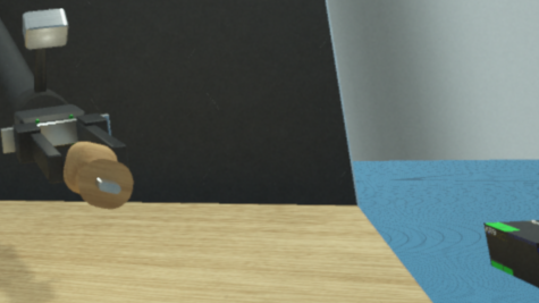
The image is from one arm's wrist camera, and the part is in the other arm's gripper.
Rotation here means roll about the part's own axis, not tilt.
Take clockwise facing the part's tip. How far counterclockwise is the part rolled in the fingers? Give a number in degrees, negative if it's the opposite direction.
-20

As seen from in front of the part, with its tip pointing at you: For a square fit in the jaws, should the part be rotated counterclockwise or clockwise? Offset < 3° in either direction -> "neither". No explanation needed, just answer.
counterclockwise

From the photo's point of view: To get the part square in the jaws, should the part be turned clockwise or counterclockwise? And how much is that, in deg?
20° counterclockwise

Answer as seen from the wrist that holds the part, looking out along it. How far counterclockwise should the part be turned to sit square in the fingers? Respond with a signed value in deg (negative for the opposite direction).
-20
